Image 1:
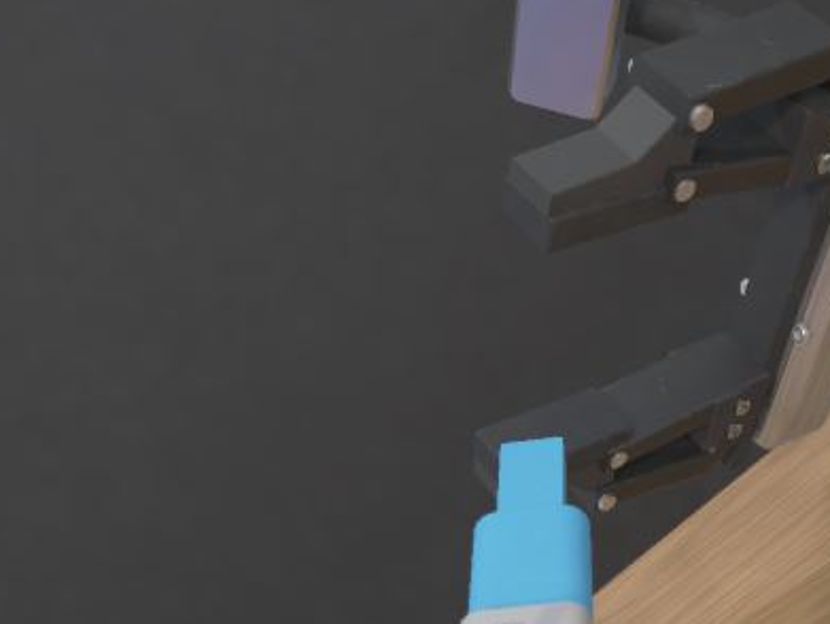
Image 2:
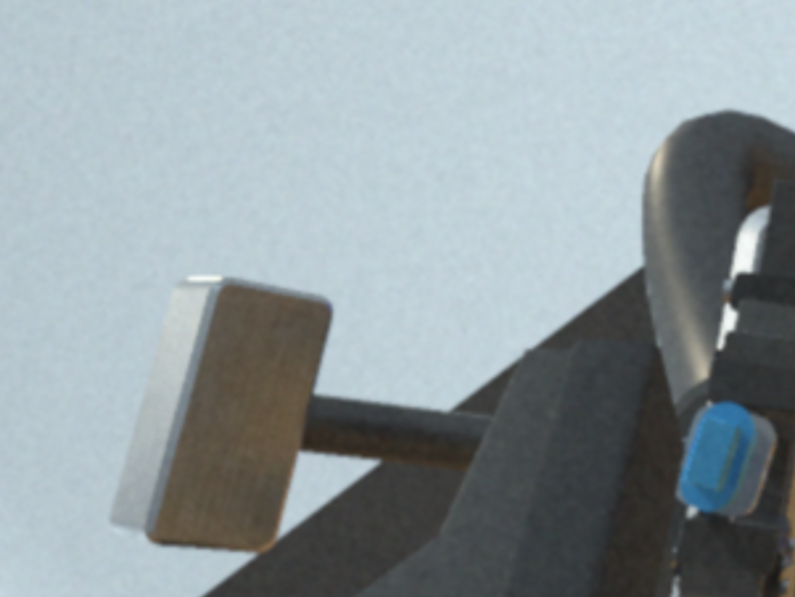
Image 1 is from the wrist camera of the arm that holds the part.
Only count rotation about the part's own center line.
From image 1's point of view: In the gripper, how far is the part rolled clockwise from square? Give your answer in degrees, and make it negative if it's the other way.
-8.3

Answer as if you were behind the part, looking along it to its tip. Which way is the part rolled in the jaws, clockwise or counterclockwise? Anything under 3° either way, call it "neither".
Counterclockwise
